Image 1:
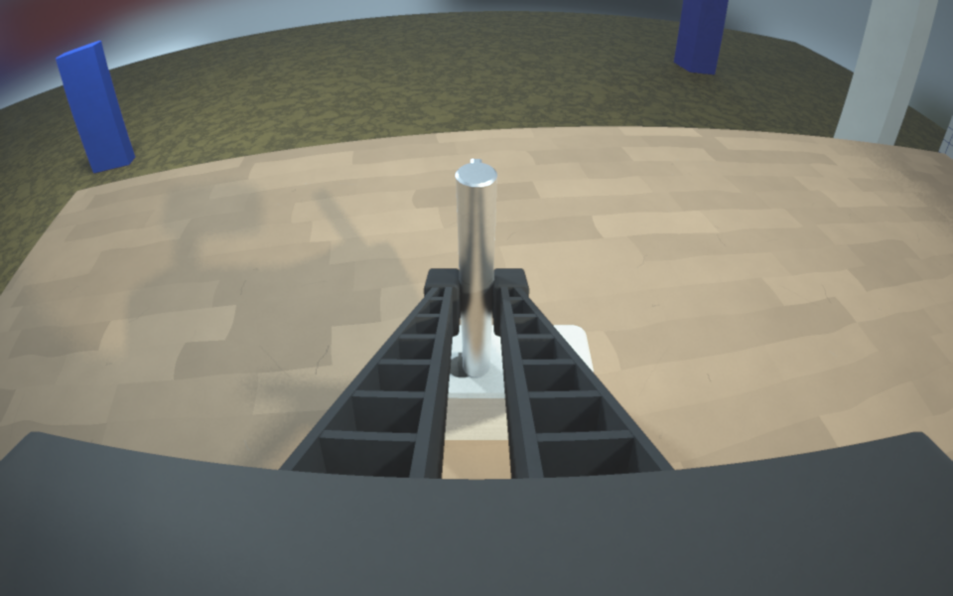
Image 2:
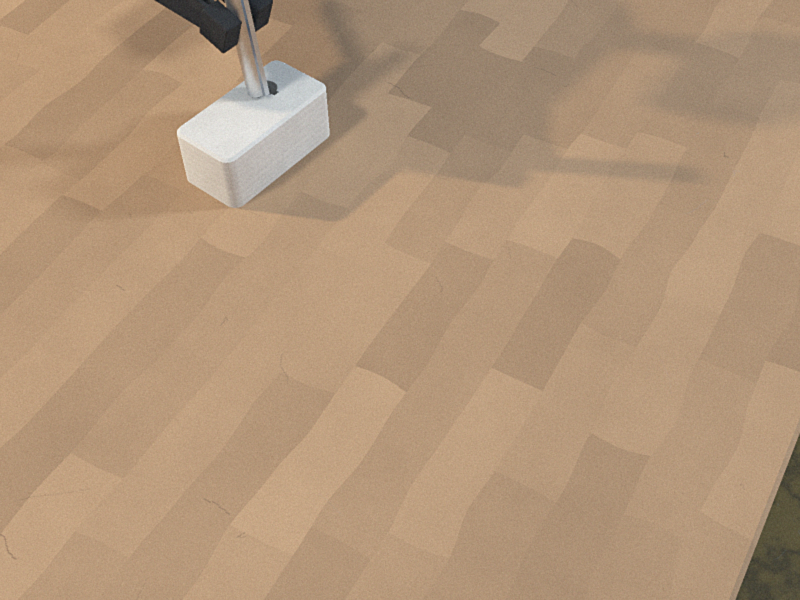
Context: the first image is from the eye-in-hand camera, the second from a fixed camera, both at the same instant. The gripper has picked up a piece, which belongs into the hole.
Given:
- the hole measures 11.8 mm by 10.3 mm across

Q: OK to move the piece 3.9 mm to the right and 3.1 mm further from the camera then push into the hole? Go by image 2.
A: No. Tilt the piece's upper end 4.3° to the right and 5.4° nearer to the camera, pivoting on its tip. Then make that move, and push it straight in.
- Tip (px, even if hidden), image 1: [476, 366]
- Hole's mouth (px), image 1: [462, 366]
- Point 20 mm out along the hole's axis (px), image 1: [461, 326]
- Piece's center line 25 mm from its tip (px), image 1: [476, 322]
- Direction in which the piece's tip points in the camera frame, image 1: [0.00, 0.65, 0.76]
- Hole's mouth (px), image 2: [266, 87]
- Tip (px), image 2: [257, 92]
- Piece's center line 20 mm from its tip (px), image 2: [248, 53]
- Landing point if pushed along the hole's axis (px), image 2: [258, 93]
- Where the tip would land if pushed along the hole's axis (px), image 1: [476, 367]
